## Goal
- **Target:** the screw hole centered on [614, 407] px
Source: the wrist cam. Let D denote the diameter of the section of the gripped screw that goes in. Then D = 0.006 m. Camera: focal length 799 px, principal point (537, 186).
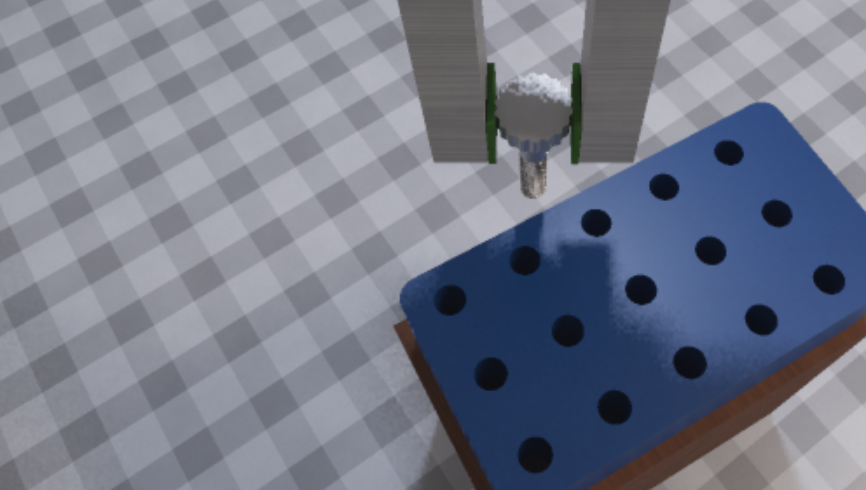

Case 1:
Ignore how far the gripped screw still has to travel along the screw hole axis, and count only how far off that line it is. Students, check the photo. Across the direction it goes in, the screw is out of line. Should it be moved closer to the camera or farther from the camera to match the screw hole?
Closer
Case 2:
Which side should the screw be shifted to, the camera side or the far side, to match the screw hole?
The camera side, 44.3 mm.
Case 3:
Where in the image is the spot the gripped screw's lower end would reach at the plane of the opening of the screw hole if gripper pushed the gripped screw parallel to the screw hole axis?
(533, 205)
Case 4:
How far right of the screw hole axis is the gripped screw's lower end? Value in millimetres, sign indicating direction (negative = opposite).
-23.6
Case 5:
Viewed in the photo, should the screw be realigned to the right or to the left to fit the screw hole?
Right
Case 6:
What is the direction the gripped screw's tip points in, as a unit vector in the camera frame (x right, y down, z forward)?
[-0.01, 0.38, 0.92]
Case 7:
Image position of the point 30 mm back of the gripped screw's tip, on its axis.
(533, 127)
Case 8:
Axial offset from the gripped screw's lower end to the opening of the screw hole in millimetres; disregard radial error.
Unclear when looking along the axis: about 0 to 11 mm. A look from the side would help.
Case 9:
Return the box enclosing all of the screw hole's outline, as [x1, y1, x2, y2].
[597, 390, 631, 424]
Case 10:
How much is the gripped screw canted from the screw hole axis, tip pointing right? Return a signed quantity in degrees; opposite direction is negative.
-0.9
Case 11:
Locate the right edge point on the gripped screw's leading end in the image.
(545, 189)
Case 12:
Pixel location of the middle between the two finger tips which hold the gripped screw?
(533, 135)
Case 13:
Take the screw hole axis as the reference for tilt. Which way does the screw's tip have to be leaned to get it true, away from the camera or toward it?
Toward
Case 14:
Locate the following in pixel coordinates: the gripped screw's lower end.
(533, 187)
